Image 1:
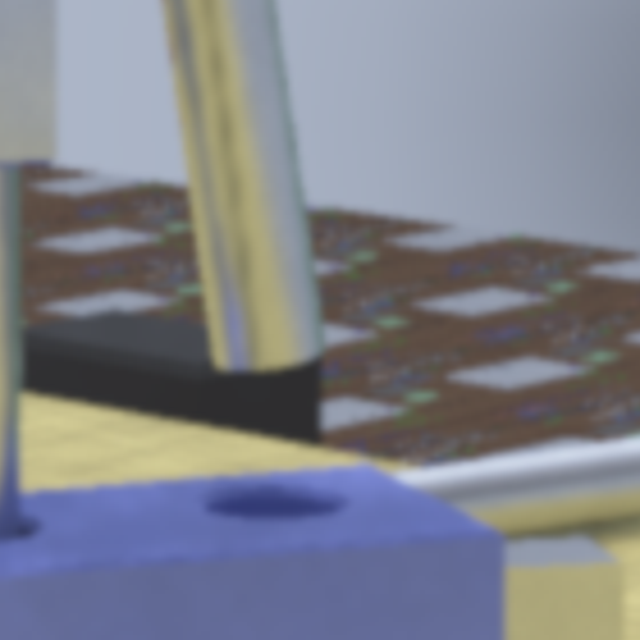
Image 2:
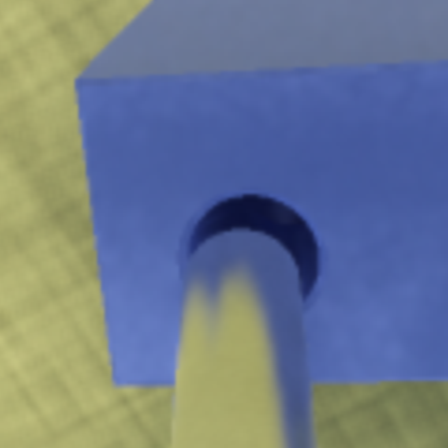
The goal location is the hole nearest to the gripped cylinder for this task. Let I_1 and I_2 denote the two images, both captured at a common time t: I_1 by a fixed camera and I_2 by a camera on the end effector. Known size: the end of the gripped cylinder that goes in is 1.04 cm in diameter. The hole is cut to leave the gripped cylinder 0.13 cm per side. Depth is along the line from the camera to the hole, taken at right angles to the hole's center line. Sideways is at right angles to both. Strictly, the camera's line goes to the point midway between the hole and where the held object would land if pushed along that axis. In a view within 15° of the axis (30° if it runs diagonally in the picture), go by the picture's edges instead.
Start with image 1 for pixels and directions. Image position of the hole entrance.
(271,502)

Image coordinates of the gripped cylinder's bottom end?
(270,355)

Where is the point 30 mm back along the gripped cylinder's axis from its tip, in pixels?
(224,40)

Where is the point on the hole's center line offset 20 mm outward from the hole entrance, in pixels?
(271,291)

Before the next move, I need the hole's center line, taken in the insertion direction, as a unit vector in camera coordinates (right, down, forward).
[0.00, 0.99, 0.10]

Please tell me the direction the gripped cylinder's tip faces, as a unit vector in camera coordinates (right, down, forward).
[0.15, 0.98, 0.15]

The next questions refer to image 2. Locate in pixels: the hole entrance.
(252,262)

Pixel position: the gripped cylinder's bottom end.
(241,286)

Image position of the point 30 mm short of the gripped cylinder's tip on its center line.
(244,428)

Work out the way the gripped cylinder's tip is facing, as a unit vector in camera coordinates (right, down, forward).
[-0.01, -0.44, 0.90]

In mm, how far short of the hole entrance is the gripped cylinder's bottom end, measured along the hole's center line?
14.6 mm

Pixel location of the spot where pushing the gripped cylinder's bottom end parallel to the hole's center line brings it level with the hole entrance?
(263,233)

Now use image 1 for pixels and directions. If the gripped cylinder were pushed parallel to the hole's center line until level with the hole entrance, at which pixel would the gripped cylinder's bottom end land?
(270,509)

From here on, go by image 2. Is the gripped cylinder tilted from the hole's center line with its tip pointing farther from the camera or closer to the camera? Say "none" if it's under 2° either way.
farther

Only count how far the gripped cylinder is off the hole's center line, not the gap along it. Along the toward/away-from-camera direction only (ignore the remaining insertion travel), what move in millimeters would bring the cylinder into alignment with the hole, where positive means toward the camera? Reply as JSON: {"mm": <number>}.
{"mm": -3.2}

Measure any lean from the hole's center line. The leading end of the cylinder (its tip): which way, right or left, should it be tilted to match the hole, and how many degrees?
Right, 8°

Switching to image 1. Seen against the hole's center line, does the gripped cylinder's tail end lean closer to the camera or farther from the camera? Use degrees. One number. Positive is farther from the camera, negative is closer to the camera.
-3

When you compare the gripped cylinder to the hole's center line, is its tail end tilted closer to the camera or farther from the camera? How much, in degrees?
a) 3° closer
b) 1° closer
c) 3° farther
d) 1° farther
a

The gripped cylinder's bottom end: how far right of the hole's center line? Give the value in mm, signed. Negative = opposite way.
-0.1

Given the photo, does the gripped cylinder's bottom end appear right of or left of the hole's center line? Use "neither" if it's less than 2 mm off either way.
neither
